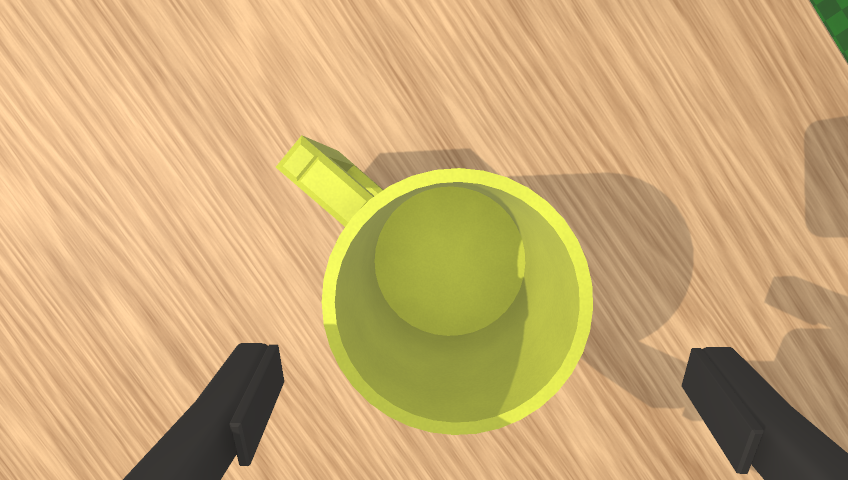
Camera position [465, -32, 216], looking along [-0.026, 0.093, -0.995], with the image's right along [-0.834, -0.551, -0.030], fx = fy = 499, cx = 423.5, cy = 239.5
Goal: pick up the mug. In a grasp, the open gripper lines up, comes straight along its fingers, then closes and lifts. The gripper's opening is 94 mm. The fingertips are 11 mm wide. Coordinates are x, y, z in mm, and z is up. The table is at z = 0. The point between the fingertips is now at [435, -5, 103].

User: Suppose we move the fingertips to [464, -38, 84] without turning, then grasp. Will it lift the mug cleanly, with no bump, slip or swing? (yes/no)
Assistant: no
